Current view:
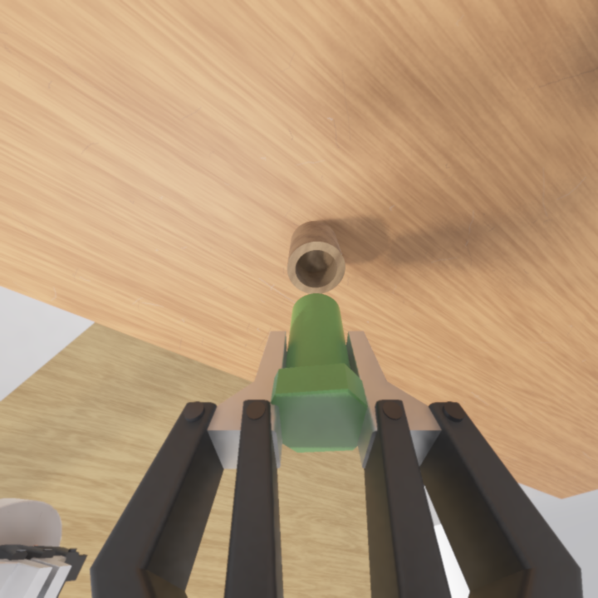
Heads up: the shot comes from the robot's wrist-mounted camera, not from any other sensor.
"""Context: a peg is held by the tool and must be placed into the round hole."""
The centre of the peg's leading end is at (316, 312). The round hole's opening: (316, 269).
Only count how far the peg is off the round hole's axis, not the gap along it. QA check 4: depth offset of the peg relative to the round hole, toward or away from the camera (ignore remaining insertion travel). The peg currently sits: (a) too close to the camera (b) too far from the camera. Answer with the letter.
b
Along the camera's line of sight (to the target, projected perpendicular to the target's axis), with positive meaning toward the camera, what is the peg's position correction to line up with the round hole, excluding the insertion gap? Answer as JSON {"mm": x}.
{"mm": 7.5}
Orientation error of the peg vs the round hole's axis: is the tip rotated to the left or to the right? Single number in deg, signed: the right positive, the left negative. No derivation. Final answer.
2
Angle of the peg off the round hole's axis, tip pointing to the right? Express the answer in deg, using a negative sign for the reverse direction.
2
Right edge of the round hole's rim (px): (337, 267)
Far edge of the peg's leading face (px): (317, 328)
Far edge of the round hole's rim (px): (317, 287)
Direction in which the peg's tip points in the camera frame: [0.03, -0.55, 0.83]
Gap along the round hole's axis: 30.2 mm
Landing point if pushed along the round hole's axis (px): (313, 281)
